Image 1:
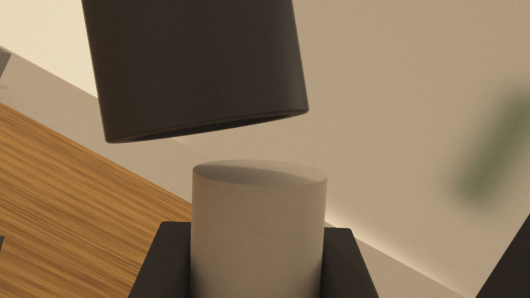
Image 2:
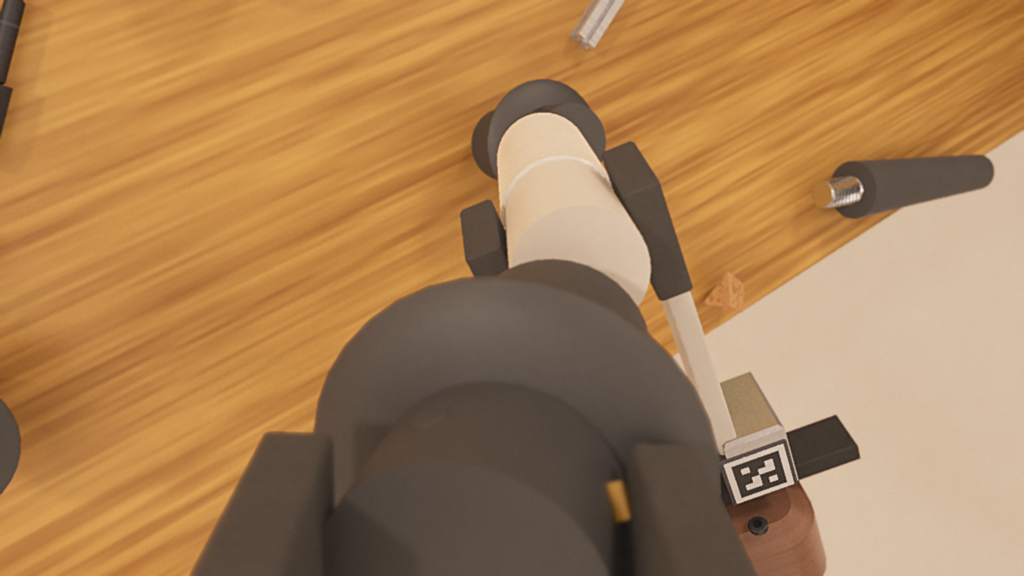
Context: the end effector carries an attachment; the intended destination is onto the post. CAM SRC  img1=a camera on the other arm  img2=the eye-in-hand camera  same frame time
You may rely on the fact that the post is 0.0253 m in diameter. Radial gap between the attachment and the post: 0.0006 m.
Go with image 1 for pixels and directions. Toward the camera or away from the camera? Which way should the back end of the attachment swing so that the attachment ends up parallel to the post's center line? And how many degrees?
toward, 7°

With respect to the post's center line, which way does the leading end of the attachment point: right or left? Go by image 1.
right

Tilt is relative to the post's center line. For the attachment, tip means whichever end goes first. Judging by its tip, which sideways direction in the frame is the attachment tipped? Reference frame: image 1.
Right

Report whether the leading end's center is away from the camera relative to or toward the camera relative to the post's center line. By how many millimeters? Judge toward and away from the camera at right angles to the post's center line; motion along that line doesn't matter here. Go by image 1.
toward, 8 mm
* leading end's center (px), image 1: x=211, y=128
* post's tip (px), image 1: x=260, y=170
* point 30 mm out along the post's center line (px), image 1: x=268, y=6
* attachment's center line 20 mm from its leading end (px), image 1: x=191, y=8
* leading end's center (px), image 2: x=555, y=348
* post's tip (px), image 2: x=580, y=273
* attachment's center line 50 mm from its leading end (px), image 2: x=490, y=519
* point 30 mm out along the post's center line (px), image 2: x=603, y=344
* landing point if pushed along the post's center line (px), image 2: x=551, y=329
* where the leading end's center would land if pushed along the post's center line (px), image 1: x=209, y=177
